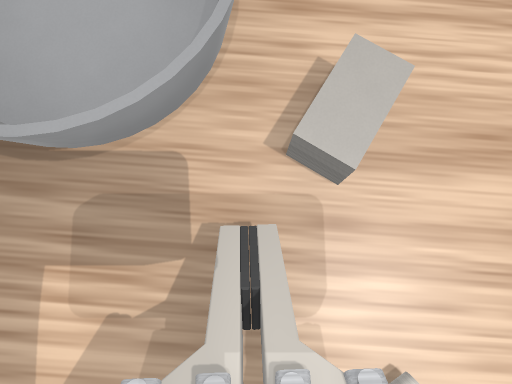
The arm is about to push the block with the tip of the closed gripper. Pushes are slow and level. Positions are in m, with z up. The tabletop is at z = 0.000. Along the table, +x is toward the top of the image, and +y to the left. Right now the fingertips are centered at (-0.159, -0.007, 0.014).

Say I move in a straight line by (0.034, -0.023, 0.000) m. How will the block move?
It slides along with almost no turn.
